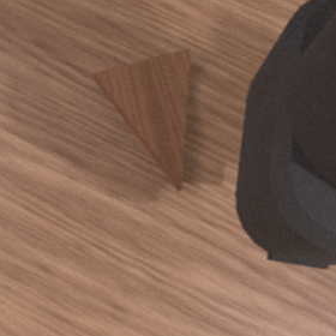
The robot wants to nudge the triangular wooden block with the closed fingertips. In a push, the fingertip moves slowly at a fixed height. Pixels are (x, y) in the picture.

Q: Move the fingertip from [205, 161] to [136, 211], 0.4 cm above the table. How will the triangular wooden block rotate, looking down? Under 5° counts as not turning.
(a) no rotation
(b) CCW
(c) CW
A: c
